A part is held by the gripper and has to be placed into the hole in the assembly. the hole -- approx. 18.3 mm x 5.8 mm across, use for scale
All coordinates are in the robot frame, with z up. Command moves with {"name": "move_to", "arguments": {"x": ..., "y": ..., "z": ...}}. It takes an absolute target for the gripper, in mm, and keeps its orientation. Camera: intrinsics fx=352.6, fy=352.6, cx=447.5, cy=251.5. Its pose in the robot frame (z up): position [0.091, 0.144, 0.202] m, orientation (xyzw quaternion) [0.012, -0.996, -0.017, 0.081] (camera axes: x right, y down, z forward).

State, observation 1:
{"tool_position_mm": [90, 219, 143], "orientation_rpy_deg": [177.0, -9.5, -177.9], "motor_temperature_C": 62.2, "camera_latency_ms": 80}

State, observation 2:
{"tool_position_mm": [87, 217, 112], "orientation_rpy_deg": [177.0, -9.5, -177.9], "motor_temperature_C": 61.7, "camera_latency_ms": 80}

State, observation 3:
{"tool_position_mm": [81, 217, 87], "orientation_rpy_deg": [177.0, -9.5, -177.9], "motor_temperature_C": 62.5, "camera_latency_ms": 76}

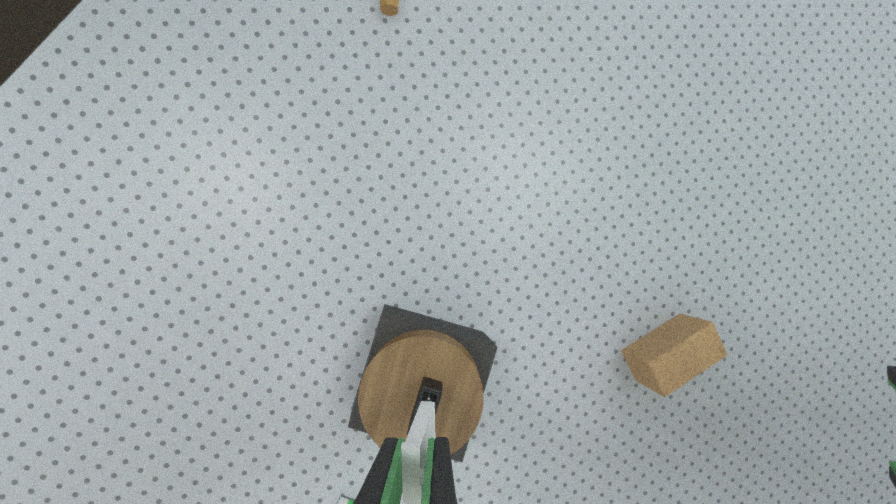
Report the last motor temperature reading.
62.5 C
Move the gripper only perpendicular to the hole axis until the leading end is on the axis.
{"name": "move_to", "arguments": {"x": 83, "y": 218, "z": 87}}
